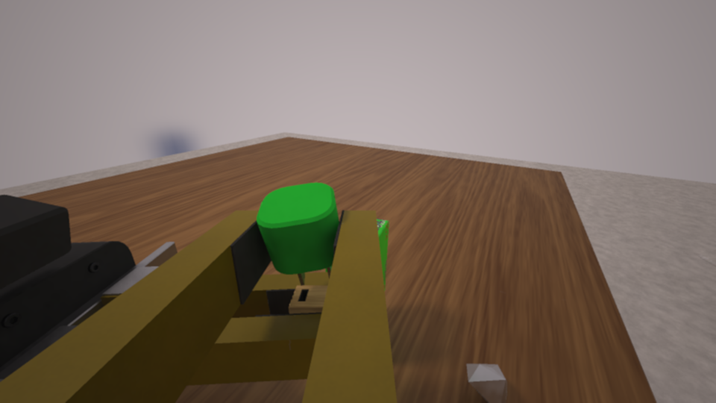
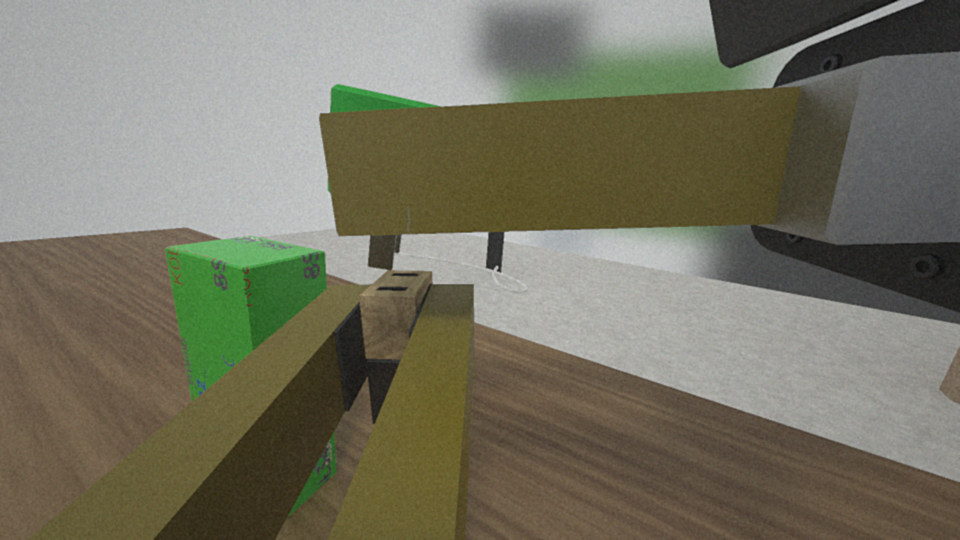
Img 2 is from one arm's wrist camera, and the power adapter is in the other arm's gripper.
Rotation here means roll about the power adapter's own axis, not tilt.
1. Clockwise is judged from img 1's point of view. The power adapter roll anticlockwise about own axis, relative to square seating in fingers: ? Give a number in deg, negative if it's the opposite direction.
+9
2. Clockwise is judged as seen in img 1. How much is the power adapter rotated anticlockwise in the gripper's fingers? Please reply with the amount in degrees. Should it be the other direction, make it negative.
+9
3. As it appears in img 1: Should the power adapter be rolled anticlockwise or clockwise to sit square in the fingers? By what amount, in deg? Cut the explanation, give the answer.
9 degrees clockwise
